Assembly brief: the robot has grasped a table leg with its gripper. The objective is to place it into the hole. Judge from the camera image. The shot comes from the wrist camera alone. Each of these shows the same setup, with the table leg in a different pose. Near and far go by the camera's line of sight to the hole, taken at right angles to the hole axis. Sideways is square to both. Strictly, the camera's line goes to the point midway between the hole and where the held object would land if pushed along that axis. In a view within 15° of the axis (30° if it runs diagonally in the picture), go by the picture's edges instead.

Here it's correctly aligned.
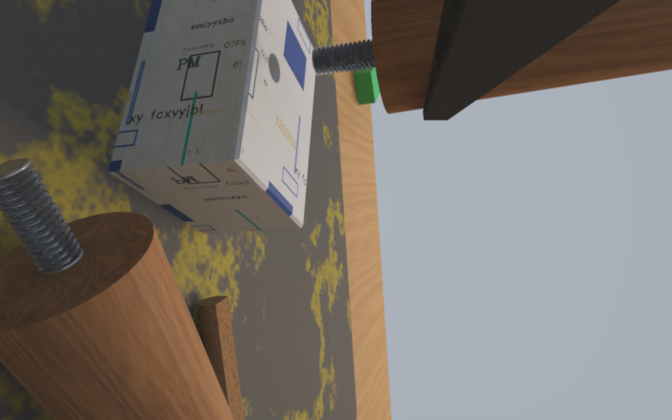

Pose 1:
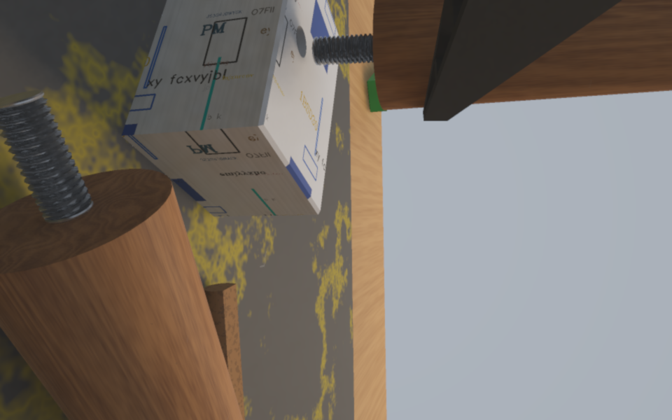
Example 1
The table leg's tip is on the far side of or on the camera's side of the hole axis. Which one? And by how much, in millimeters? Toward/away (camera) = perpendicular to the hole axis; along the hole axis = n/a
Far side, 2.5 mm
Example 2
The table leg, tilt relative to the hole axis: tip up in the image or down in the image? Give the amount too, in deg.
Up, 3 degrees
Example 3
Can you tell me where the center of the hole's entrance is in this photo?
(301, 41)
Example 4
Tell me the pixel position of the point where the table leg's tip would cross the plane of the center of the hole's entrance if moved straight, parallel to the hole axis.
(305, 52)
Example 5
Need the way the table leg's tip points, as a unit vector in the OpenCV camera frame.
[-0.97, -0.03, 0.26]

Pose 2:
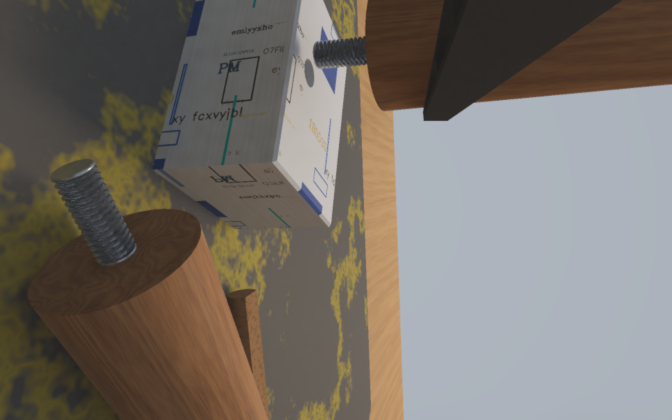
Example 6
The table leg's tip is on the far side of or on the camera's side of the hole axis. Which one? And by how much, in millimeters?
Camera's side, 4.3 mm
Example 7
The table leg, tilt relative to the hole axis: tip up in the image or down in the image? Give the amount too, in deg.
Up, 2 degrees
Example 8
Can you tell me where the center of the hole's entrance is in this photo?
(309, 73)
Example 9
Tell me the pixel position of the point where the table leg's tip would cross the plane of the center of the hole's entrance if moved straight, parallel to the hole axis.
(302, 57)
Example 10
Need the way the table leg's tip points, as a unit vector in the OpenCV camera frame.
[-0.94, -0.02, 0.35]

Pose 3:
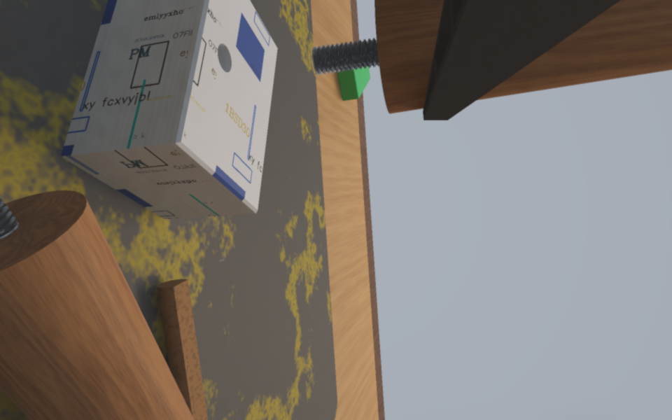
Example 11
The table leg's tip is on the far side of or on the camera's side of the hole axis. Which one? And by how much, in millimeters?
Camera's side, 4.9 mm
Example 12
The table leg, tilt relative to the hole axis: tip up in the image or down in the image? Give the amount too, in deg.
Up, 1 degree
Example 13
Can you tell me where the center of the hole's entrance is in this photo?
(224, 58)
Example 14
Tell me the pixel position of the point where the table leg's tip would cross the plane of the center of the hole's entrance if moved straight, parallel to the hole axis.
(221, 75)
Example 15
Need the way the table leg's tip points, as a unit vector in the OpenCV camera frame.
[-0.97, 0.07, 0.22]

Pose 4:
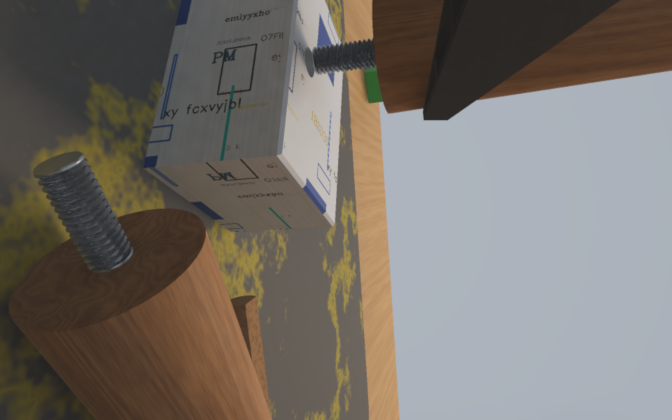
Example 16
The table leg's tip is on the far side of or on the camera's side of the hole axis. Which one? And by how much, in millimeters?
Camera's side, 0.1 mm
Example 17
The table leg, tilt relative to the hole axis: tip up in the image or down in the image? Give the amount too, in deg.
0 degrees
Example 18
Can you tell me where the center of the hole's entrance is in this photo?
(309, 62)
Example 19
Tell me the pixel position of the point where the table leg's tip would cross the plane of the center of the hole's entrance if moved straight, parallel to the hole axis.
(309, 62)
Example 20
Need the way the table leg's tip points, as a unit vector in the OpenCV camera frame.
[-0.96, 0.06, 0.26]

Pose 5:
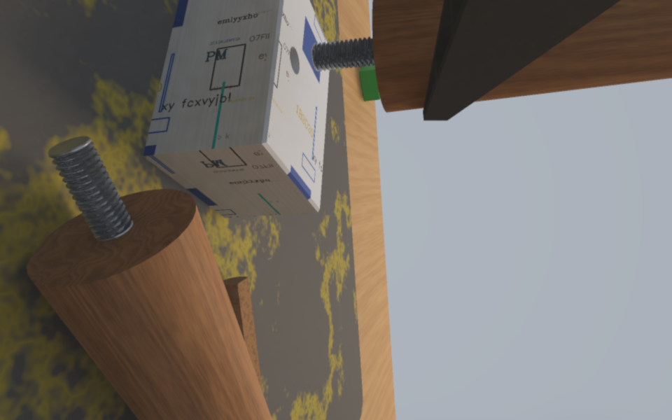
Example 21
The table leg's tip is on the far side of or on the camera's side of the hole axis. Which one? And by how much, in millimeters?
Camera's side, 11.7 mm
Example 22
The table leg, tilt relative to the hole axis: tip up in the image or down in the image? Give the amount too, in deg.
Up, 2 degrees
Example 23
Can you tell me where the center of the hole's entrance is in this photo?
(294, 60)
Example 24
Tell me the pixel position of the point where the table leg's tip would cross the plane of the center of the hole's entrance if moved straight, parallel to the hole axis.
(282, 62)
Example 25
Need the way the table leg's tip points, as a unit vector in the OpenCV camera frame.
[-0.96, 0.02, 0.26]

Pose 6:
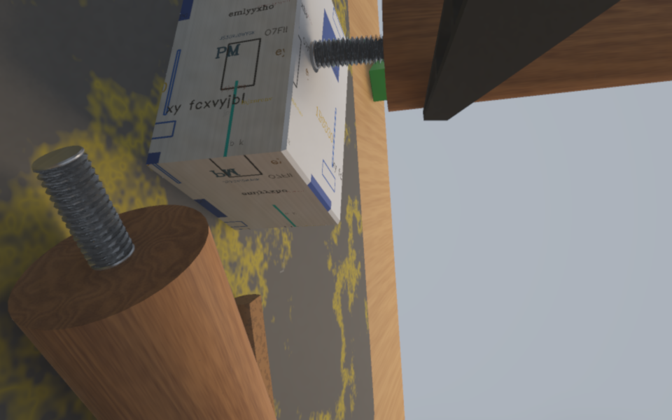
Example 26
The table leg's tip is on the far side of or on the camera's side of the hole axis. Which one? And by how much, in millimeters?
Camera's side, 1.8 mm
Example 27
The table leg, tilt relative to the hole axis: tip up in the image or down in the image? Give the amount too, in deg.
Up, 4 degrees
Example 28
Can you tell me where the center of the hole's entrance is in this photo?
(314, 57)
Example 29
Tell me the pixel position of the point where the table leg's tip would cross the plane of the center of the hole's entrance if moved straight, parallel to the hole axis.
(312, 55)
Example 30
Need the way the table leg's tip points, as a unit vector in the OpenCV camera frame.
[-0.99, 0.04, 0.15]

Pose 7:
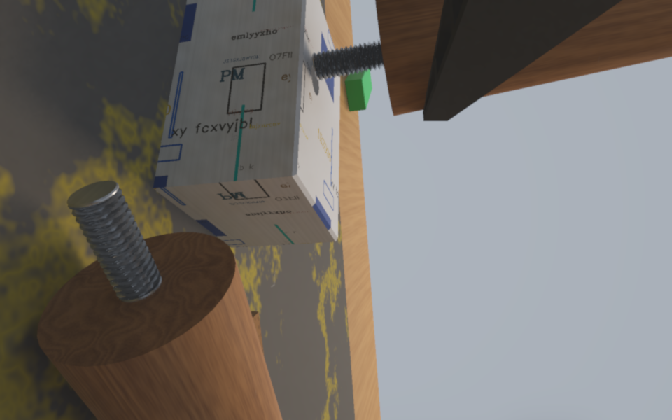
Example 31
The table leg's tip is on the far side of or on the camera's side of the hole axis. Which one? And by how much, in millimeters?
Camera's side, 3.3 mm
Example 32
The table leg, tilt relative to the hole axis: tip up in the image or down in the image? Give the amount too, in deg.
Down, 3 degrees
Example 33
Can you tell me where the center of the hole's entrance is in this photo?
(315, 80)
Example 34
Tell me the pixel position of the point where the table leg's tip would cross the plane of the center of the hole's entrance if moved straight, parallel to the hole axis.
(311, 67)
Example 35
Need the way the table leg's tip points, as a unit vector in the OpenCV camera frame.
[-0.97, 0.13, 0.19]
